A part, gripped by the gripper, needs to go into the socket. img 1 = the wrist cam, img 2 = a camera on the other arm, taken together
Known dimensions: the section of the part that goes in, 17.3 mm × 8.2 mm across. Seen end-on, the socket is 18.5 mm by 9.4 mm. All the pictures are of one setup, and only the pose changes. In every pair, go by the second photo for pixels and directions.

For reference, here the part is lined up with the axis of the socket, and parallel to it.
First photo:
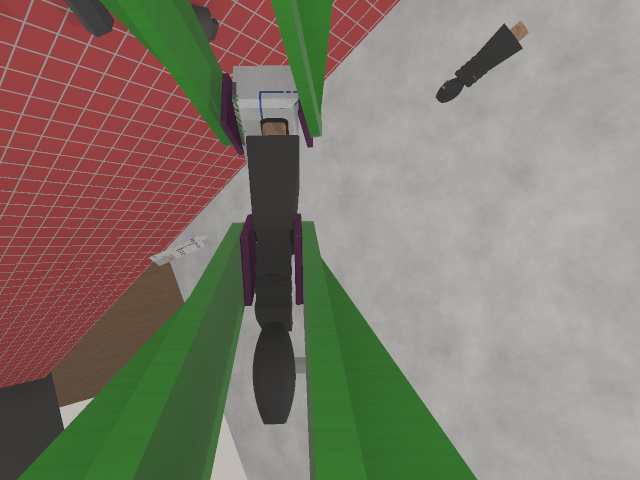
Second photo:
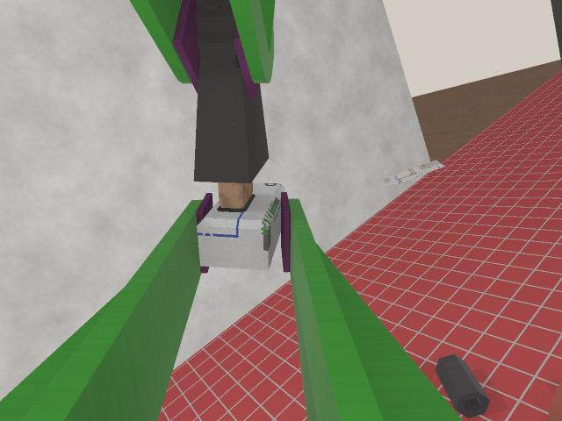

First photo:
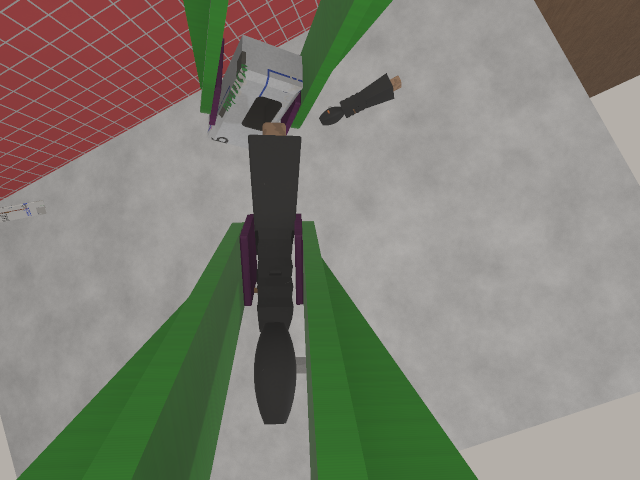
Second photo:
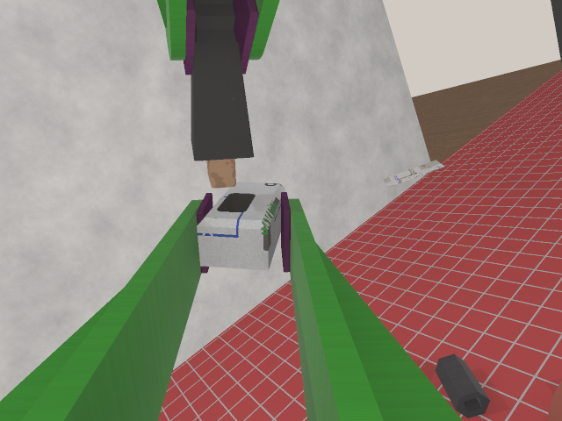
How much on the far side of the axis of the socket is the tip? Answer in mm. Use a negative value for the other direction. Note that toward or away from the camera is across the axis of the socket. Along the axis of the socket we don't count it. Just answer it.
+2.2
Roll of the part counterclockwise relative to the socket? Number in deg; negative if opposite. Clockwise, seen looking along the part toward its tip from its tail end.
+22
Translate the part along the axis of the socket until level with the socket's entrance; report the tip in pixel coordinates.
[222, 200]

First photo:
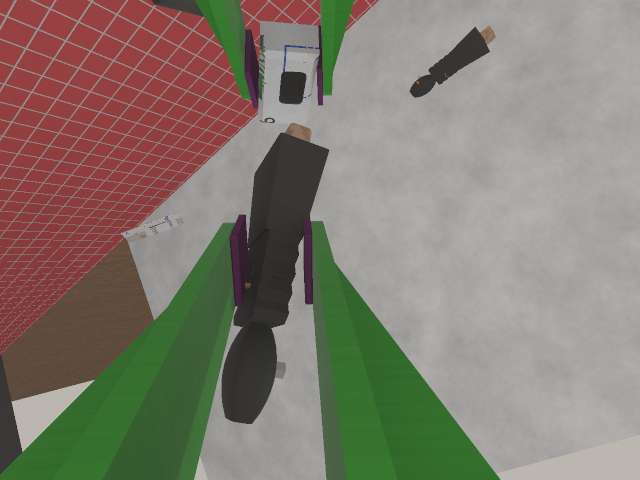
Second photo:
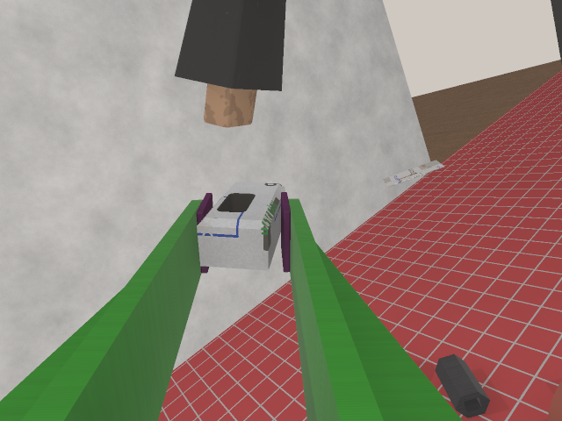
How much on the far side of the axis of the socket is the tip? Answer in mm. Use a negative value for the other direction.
-6.5
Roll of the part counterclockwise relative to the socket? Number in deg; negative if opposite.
-15
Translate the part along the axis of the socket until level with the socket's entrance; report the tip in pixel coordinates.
[233, 208]

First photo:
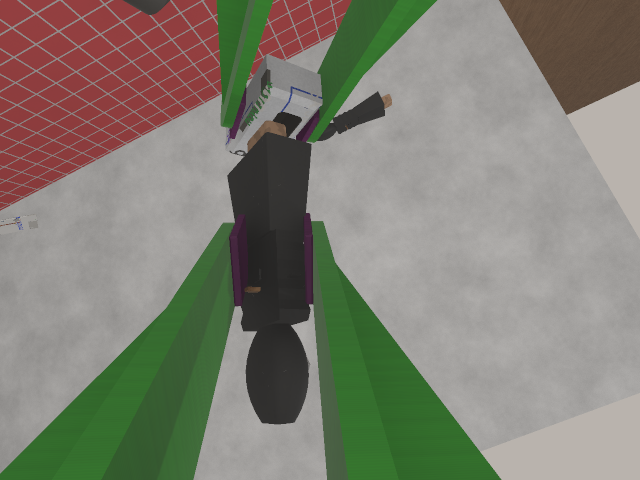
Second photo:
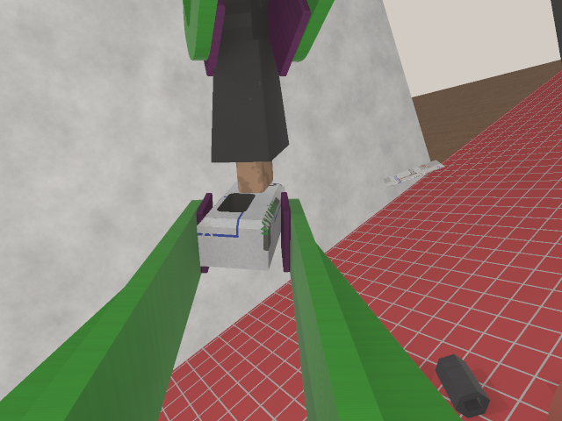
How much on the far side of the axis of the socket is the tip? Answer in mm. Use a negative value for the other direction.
-4.5
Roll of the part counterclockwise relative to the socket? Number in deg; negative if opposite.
-3
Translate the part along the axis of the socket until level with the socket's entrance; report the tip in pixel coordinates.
[257, 205]

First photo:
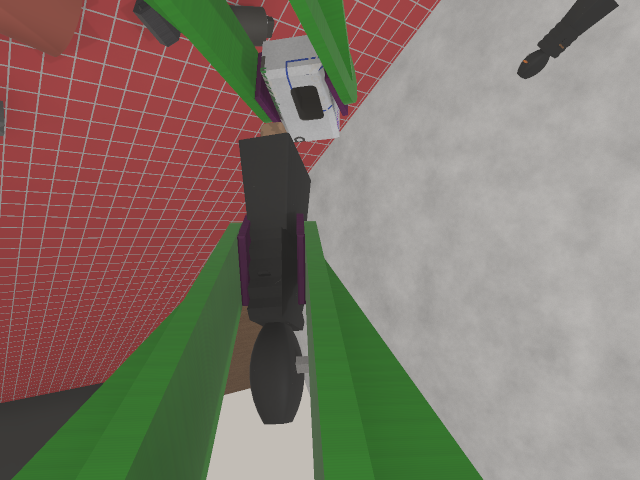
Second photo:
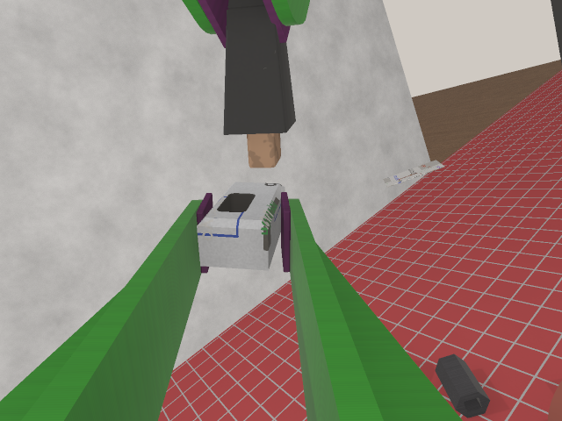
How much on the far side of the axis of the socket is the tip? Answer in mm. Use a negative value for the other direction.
-4.1
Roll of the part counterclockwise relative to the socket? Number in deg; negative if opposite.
+1
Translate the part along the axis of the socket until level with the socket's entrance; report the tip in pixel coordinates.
[266, 205]
